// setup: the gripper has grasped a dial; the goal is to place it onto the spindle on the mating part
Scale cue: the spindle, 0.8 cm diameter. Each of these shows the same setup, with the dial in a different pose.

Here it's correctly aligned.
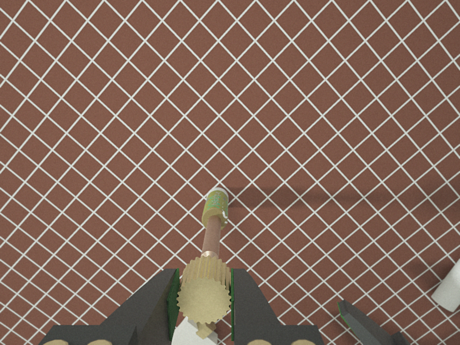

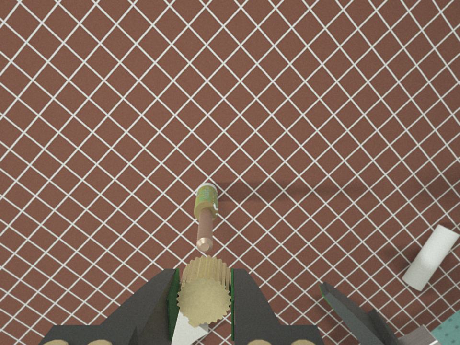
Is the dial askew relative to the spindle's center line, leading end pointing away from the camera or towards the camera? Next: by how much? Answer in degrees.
Towards, 0.2 degrees
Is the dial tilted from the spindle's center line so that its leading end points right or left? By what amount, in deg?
Right, 3.9 degrees
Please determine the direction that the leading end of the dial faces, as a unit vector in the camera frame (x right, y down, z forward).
[0.00, -0.24, 0.97]

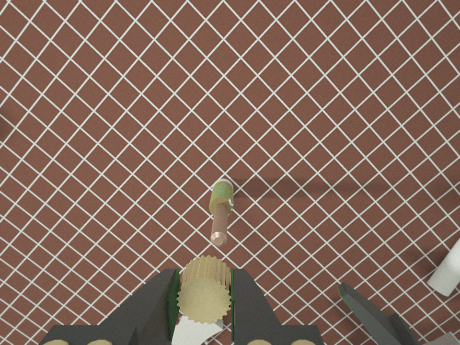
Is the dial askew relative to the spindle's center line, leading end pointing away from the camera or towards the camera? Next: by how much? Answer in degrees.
0.0 degrees
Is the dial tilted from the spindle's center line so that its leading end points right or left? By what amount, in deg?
0.0 degrees
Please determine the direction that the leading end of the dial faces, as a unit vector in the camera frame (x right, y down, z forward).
[0.00, -0.24, 0.97]

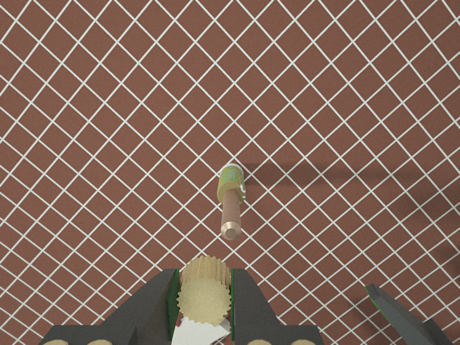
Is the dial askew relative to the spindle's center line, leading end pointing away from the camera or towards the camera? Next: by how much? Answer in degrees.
Away, 1.2 degrees
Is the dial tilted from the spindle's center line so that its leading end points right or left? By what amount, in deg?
Left, 1.9 degrees
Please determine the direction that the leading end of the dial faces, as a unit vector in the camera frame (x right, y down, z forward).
[-0.03, -0.24, 0.97]

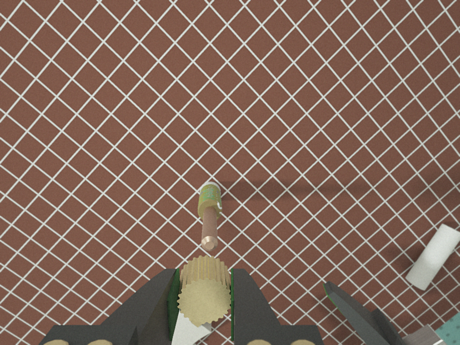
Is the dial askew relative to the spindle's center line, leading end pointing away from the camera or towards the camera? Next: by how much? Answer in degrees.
Towards, 2.1 degrees
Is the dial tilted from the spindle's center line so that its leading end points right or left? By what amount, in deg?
Left, 1.4 degrees
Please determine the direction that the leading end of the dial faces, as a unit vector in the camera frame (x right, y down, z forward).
[-0.09, -0.28, 0.96]

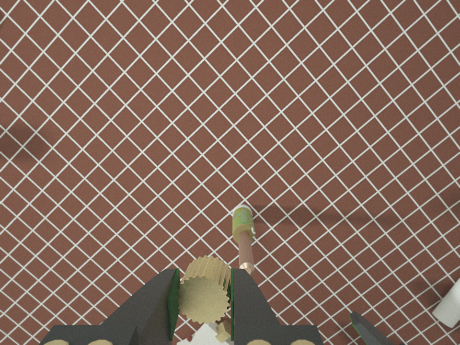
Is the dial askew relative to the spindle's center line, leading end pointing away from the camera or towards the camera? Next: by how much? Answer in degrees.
Away, 0.1 degrees
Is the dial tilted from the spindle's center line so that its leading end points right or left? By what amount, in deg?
Right, 6.3 degrees
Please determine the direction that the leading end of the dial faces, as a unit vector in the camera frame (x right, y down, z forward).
[0.12, -0.21, 0.97]

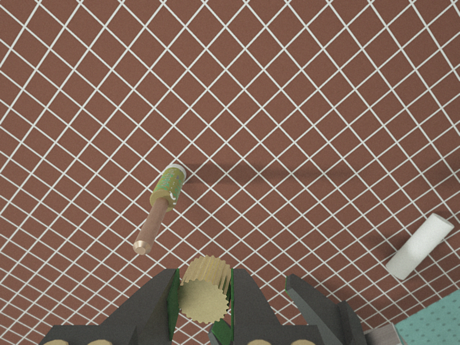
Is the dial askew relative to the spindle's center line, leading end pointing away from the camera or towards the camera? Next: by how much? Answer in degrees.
Away, 2.8 degrees
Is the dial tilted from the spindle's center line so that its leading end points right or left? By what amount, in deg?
Right, 11.1 degrees
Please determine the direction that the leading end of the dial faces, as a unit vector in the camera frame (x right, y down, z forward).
[0.17, -0.30, 0.94]

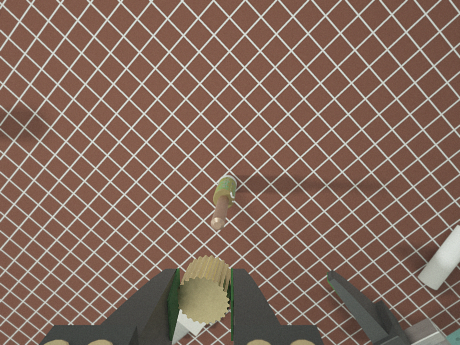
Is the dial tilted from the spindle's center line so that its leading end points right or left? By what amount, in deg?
Right, 3.9 degrees
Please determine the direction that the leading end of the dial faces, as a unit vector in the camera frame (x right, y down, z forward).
[0.13, -0.24, 0.96]
